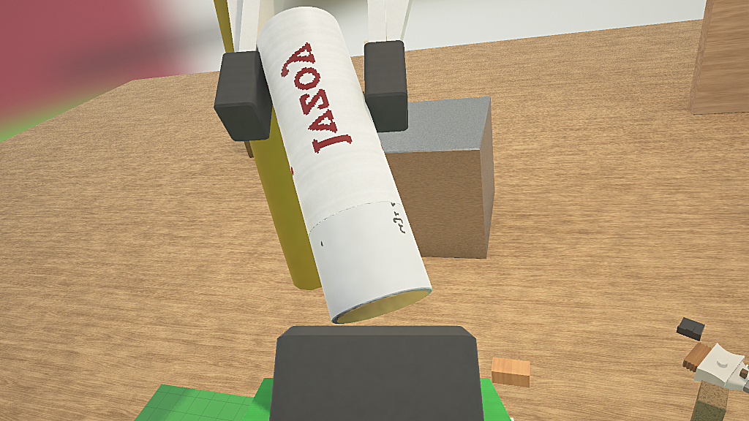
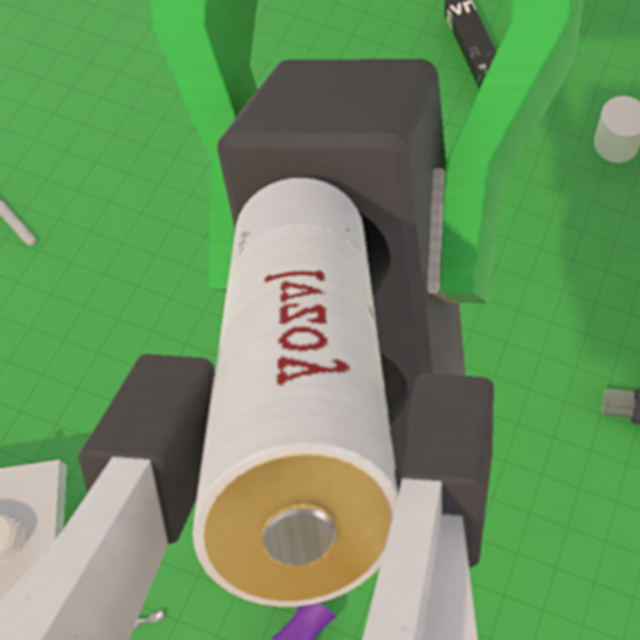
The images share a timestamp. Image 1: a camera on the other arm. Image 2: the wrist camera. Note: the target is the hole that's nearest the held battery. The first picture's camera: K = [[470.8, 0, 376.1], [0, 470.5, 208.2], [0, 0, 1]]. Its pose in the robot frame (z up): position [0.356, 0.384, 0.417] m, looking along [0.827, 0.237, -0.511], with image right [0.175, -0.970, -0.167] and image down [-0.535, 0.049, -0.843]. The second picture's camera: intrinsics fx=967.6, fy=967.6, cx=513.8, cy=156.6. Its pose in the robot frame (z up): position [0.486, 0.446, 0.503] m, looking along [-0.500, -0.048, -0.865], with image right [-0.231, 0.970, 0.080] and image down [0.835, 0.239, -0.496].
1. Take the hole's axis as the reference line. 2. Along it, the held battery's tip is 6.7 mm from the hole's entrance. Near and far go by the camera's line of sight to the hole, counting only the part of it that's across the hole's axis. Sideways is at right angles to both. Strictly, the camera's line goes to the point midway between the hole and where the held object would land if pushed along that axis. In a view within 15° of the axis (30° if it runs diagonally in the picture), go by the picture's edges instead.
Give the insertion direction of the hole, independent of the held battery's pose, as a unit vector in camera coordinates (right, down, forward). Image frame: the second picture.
[0.09, -0.48, 0.87]
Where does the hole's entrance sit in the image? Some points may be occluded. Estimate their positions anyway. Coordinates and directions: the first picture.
(372, 350)
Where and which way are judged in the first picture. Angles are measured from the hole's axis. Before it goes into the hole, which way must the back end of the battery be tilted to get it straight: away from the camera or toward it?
The back end must be tilted 6° away from the camera.
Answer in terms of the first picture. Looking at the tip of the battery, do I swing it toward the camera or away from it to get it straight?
Toward
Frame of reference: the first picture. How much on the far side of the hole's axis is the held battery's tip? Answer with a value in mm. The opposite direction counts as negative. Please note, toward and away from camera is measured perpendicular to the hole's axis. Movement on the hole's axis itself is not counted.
-8.5
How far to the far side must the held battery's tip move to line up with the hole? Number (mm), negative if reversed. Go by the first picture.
+8.5
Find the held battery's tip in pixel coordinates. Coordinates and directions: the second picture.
(300, 234)
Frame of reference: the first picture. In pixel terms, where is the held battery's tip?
(383, 307)
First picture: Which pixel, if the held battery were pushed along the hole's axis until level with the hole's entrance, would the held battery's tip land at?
(383, 342)
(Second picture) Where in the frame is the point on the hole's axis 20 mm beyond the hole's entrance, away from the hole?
(297, 324)
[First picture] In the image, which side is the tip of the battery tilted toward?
Right
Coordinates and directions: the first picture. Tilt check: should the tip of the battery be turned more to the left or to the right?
left
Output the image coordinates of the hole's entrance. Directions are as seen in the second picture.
(329, 254)
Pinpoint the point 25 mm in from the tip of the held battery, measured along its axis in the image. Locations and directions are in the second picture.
(299, 309)
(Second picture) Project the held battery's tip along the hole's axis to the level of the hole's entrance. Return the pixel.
(311, 213)
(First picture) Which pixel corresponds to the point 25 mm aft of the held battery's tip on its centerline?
(348, 197)
